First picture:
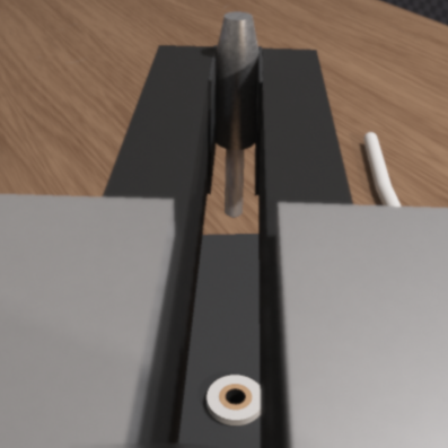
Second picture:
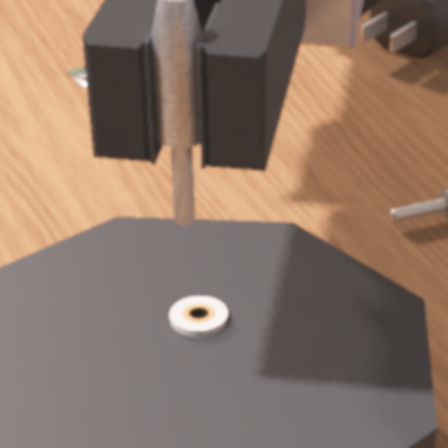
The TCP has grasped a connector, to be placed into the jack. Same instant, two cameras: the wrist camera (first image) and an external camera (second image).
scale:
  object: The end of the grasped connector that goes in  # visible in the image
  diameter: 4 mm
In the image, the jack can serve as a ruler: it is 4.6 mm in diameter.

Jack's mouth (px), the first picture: [235, 396]
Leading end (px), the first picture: [233, 214]
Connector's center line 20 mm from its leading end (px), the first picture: [235, 132]
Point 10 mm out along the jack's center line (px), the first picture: [236, 361]
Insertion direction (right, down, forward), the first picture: [-0.02, 0.90, 0.43]
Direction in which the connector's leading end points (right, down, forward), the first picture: [-0.02, 0.90, 0.43]
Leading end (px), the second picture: [184, 221]
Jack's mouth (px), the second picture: [198, 313]
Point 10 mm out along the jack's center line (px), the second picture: [197, 275]
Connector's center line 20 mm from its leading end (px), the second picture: [180, 127]
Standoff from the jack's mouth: 35.1 mm
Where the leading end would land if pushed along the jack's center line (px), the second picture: [190, 365]
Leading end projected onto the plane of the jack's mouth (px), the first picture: [230, 337]
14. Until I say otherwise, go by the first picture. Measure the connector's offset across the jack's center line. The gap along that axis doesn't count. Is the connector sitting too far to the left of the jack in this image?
Yes
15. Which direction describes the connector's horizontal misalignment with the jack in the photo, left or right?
Left
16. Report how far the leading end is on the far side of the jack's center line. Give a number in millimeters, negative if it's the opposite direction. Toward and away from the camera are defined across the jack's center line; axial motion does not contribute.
18.2
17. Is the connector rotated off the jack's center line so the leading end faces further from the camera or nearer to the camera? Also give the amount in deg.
0.0 degrees
